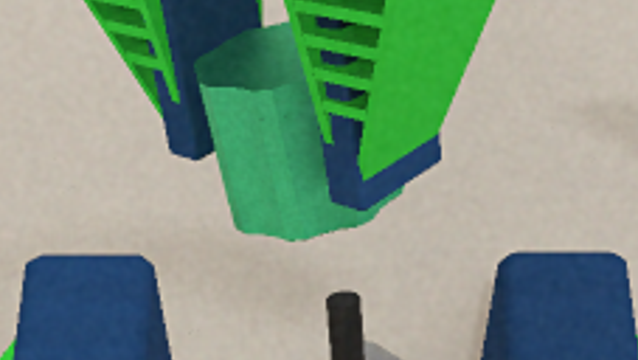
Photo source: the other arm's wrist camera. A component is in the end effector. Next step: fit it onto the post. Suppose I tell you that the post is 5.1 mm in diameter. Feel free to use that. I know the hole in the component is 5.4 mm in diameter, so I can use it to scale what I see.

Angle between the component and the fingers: 3°
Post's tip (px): [343, 299]
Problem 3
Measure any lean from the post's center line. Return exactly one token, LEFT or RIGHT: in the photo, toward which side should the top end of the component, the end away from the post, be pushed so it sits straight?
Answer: RIGHT
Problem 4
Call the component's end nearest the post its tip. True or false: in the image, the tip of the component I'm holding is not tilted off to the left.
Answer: True
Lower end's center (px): [316, 197]
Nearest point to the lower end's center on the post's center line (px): [336, 203]
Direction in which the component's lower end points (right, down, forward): [0.19, 0.87, 0.46]
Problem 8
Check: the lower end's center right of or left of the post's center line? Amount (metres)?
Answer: Left, 0.0027 m
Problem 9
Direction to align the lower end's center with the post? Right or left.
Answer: Right
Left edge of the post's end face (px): [325, 300]
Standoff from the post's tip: 0.0154 m
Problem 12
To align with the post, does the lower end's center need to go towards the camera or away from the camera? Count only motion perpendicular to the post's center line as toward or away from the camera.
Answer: Towards
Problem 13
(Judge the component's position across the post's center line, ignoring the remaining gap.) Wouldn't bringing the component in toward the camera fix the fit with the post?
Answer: Yes
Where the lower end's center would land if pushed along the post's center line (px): [324, 292]
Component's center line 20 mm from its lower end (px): [288, 68]
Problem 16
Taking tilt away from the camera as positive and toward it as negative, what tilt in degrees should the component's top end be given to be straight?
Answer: +3°
